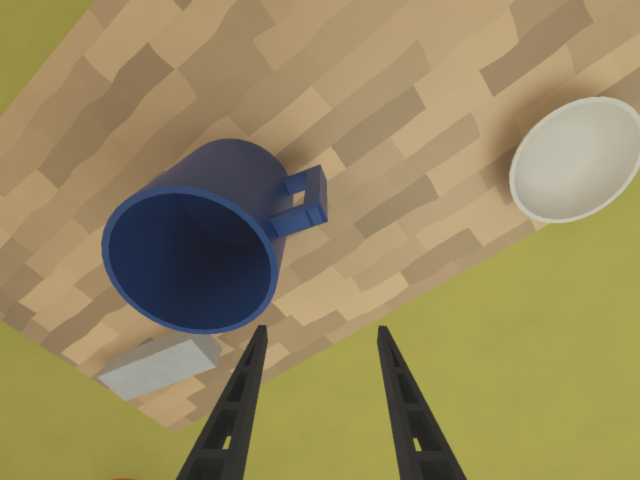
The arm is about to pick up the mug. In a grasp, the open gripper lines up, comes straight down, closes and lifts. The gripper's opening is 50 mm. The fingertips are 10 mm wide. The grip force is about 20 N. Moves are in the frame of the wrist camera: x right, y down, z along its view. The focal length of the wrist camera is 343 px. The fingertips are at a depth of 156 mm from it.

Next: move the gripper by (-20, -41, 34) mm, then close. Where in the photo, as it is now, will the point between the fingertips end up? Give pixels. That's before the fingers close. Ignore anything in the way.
(286, 242)

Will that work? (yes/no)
yes

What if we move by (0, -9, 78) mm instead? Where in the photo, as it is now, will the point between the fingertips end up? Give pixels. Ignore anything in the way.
(321, 289)
